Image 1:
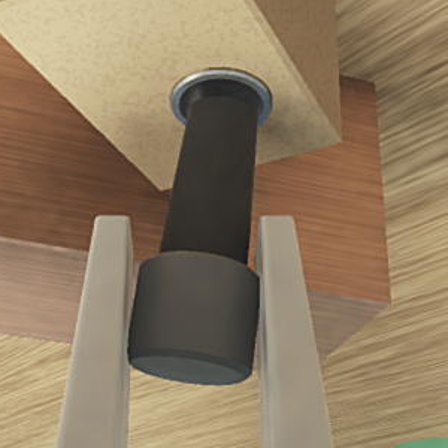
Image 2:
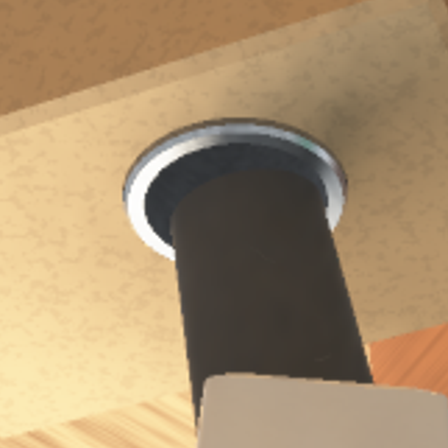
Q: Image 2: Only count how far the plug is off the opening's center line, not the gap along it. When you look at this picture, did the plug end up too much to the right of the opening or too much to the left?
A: right
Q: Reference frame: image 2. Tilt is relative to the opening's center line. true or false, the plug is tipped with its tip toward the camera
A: true
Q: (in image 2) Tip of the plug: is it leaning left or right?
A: Left.
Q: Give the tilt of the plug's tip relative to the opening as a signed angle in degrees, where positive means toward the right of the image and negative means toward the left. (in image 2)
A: -7°
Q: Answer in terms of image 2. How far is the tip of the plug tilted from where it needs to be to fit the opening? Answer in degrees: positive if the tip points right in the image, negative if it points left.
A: -7°
